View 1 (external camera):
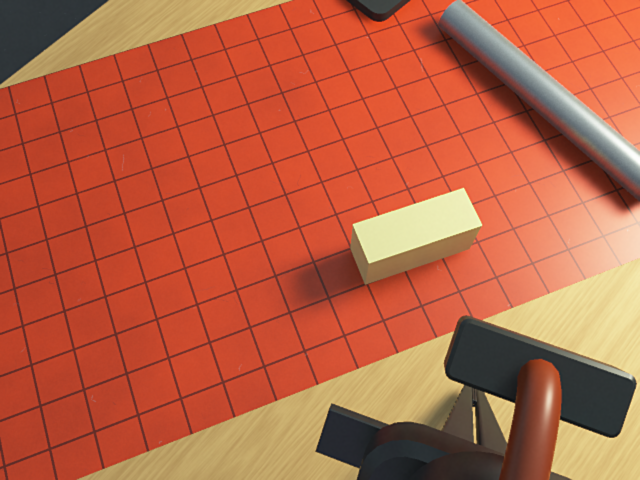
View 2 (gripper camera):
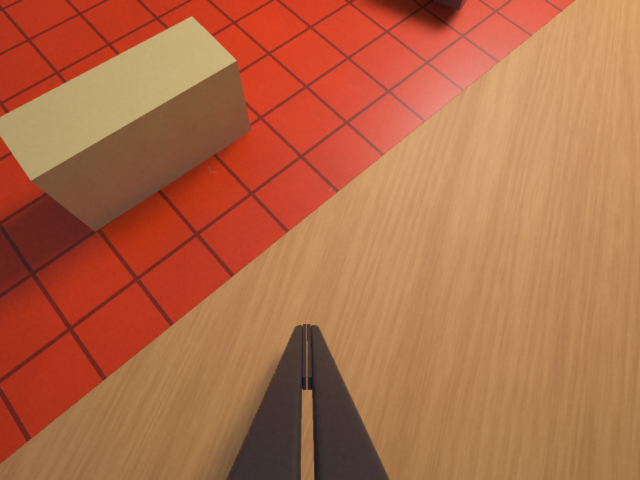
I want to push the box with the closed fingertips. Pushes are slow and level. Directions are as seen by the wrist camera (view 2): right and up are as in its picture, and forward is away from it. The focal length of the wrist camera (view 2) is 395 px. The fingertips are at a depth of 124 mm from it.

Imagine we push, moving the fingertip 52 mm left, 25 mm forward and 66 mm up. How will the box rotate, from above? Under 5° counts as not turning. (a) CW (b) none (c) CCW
c

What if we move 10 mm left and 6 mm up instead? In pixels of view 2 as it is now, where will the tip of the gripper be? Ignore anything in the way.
(274, 312)

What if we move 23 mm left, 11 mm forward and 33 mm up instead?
(241, 225)

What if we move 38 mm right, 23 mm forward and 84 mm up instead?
(411, 89)
